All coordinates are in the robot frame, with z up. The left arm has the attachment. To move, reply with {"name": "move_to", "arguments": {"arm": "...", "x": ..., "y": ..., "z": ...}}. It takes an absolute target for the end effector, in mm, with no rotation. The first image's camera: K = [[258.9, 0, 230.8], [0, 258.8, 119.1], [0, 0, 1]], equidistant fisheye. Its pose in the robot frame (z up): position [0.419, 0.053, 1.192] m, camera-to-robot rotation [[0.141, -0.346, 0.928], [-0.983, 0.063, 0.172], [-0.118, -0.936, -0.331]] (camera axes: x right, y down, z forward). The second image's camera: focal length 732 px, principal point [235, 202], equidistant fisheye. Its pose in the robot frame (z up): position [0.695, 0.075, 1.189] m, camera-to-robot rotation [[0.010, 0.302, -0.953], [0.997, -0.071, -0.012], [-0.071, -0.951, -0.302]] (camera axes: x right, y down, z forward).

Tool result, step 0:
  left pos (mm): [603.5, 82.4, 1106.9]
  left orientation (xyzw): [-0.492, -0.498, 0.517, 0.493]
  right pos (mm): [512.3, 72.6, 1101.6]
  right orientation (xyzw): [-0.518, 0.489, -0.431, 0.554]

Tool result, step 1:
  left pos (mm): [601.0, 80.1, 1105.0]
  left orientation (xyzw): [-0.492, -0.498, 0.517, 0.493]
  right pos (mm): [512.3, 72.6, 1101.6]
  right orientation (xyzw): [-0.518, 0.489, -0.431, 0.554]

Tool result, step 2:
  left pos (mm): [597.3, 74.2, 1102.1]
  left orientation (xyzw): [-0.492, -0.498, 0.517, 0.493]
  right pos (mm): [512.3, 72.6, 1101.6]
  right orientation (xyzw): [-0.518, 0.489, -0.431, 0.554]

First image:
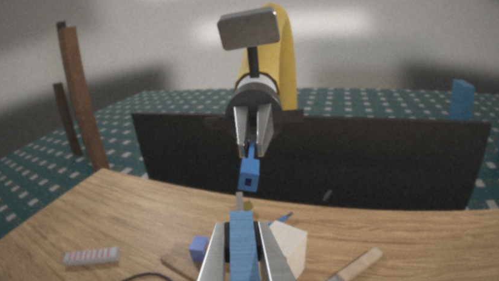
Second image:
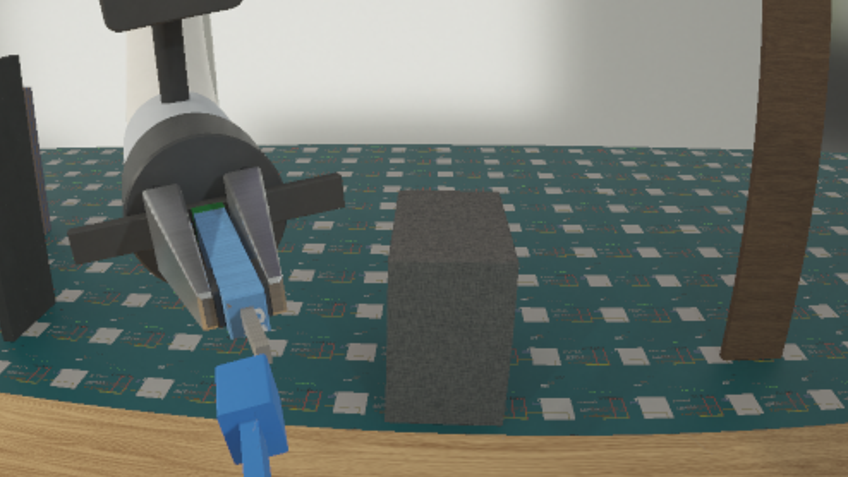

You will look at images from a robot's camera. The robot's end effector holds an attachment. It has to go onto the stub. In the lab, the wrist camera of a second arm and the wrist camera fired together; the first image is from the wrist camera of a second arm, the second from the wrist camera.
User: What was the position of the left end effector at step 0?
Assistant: [603.5, 82.4, 1106.9]
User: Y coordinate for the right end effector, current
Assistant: 72.6
